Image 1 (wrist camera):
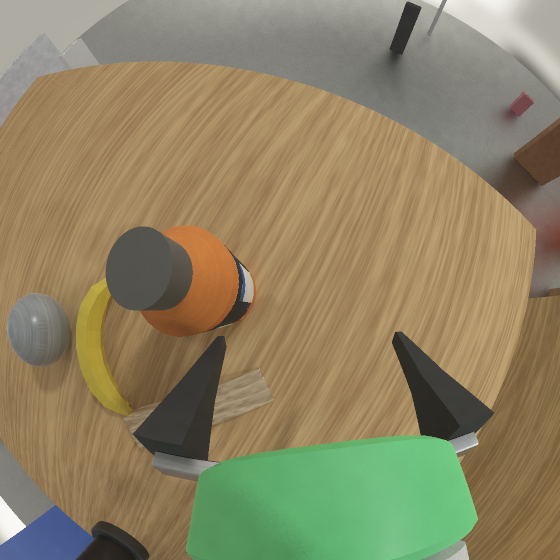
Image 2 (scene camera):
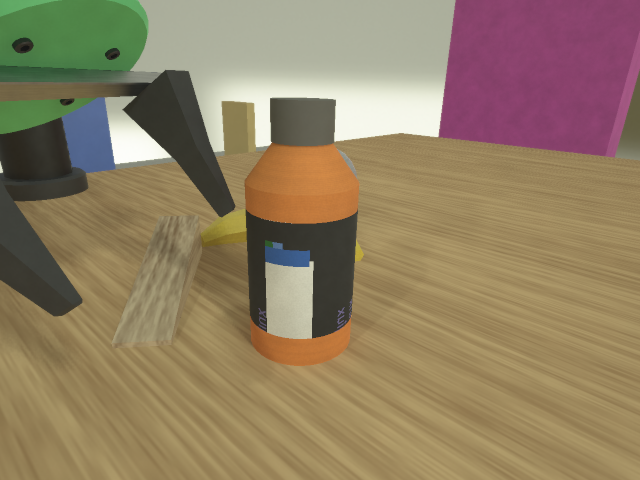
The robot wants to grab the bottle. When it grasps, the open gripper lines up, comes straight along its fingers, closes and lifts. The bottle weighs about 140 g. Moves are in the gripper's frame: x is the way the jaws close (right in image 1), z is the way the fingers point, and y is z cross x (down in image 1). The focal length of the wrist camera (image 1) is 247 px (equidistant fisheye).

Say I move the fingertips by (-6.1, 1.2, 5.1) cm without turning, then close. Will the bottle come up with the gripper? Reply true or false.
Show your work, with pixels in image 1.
Open fingertips: (163, 302) and (276, 303)
Their height above the table: 2.0 cm
Way in: clear.
The fingers overlap it by 3.4 cm from their tips.
Width at the pads: 4.9 cm
Once gripped, the pads press on it about 15° from head-on.
Weight: about 140 g
Center of mass: (201, 286)
The pads can hold that.
Answer: true

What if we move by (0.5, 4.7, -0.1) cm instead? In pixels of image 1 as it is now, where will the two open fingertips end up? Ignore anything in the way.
(245, 397) and (380, 391)

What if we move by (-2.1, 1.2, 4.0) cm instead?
(208, 311) and (337, 311)

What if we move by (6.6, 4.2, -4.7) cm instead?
(362, 462) and (488, 427)

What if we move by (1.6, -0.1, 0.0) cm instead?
(257, 339) and (420, 332)

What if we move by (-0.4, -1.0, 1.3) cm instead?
(220, 308) and (382, 306)

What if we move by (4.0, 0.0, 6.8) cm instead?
(299, 275) and (407, 274)

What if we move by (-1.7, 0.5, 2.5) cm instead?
(207, 318) and (350, 317)

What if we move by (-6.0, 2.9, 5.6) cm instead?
(171, 316) and (277, 318)
